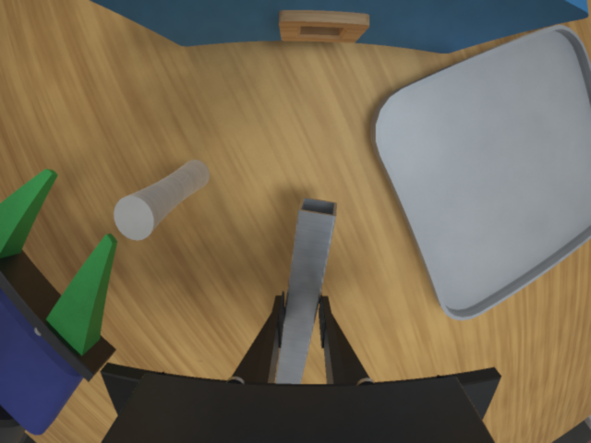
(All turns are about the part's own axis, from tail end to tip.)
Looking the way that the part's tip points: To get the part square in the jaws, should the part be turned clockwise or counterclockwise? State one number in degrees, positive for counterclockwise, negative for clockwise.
-7
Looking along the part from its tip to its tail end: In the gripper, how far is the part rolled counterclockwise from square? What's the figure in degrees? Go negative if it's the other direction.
-7
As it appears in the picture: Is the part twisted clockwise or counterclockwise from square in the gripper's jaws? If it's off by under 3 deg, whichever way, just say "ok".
clockwise
